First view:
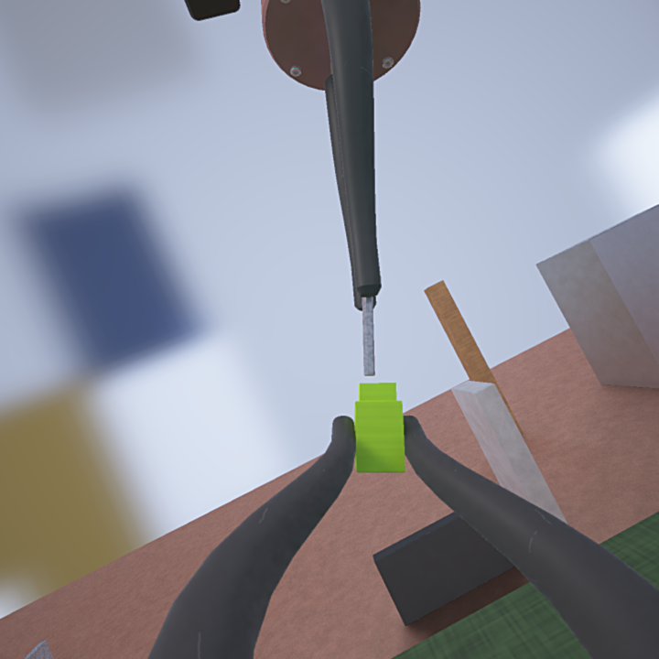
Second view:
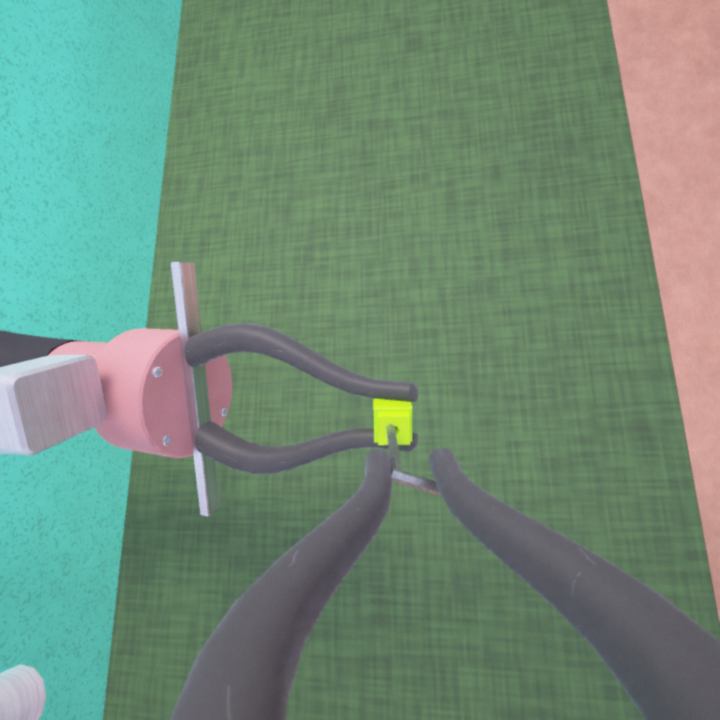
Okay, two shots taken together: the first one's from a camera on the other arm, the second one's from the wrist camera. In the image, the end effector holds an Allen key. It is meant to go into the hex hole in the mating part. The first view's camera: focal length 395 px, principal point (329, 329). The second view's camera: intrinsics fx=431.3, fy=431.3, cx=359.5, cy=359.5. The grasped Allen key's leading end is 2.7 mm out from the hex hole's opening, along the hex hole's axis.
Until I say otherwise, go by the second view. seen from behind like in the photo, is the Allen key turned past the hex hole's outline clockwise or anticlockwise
clockwise

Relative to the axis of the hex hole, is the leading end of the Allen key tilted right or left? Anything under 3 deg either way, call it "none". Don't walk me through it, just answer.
none

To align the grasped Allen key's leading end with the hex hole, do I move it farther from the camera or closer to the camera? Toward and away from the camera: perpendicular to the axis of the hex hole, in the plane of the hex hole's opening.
Farther

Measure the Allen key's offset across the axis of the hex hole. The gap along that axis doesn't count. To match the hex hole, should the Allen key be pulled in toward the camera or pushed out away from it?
Pushed out
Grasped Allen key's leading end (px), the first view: (369, 375)
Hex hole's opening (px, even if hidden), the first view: (376, 384)
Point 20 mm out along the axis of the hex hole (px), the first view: (374, 326)
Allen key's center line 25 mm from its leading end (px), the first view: (367, 303)
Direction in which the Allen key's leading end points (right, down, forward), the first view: [0.00, 0.98, -0.21]
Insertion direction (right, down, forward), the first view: [0.00, 0.98, -0.21]
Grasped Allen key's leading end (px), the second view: (390, 427)
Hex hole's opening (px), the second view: (394, 430)
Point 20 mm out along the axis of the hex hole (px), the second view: (397, 452)
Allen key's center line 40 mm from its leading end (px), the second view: (397, 478)
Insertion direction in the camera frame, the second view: [0.02, -0.22, 0.98]
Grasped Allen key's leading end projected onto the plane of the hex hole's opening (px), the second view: (390, 425)
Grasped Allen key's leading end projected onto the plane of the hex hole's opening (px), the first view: (369, 384)

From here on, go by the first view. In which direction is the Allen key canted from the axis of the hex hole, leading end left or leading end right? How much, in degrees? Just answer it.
0.0 deg

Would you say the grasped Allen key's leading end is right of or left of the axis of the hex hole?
Left
